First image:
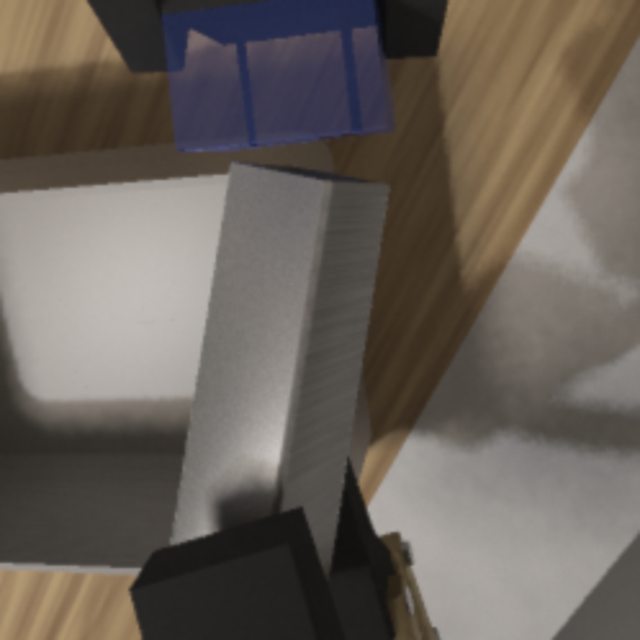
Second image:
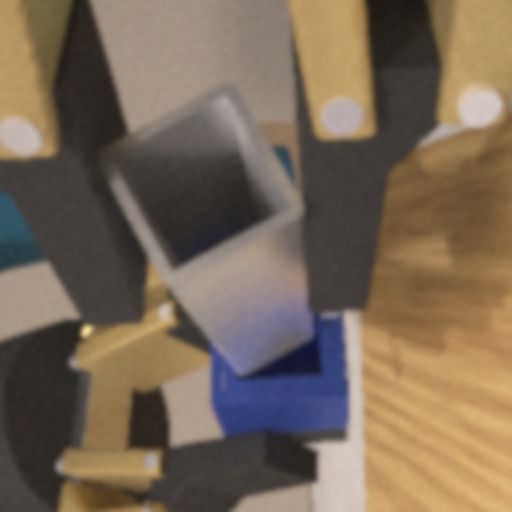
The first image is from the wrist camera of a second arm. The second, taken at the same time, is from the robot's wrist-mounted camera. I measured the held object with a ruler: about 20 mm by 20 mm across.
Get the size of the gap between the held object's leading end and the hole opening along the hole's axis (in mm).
5.8 mm

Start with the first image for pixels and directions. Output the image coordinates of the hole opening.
(300, 140)

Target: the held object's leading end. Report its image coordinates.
(312, 173)

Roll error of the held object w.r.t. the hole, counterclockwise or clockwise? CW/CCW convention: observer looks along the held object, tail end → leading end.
counterclockwise

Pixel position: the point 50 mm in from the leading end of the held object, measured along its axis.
(265, 472)

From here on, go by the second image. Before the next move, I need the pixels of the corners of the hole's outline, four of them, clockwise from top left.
(234, 302), (318, 297), (322, 374), (235, 380)

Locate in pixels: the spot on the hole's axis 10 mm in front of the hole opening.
(274, 318)

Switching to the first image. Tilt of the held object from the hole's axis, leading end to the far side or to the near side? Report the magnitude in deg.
near side, 2°

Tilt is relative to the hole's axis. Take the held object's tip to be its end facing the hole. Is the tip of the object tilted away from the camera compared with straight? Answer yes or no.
no

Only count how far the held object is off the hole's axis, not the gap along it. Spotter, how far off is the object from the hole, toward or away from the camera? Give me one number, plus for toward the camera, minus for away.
+4.6 mm

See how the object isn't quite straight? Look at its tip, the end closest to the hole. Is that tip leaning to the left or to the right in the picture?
Right

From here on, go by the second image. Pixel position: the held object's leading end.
(257, 319)

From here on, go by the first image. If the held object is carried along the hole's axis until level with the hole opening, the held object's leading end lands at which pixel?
(308, 138)

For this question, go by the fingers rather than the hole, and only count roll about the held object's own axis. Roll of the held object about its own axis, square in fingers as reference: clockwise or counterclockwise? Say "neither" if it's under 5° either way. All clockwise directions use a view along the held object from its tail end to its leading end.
counterclockwise

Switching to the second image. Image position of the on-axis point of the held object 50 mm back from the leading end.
(229, 252)

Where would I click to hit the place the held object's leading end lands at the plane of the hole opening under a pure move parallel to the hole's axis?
(259, 330)

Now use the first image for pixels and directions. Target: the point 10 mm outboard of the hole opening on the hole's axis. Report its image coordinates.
(306, 198)

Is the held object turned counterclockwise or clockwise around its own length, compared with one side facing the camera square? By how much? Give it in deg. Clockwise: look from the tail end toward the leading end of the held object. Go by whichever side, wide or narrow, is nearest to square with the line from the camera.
counterclockwise, 34°

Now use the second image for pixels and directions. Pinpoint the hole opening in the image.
(277, 338)

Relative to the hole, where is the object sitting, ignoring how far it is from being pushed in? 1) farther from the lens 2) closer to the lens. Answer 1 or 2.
1
